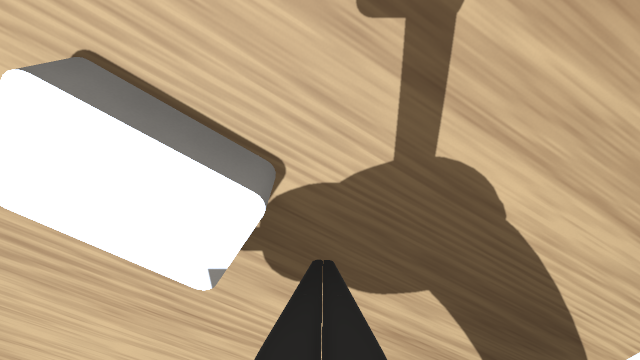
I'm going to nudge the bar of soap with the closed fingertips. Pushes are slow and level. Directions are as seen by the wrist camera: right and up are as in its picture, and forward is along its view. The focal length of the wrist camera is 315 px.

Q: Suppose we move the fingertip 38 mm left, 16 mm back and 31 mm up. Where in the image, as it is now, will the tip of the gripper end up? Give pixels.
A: [223, 193]

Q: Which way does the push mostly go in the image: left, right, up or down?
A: left

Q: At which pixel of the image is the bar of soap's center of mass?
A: [145, 182]

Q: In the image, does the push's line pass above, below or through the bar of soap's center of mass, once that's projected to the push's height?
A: Above it

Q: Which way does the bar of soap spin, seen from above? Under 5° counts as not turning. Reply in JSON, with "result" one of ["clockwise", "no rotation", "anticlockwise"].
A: {"result": "anticlockwise"}

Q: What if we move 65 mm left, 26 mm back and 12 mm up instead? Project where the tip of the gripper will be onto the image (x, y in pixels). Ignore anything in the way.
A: [136, 249]
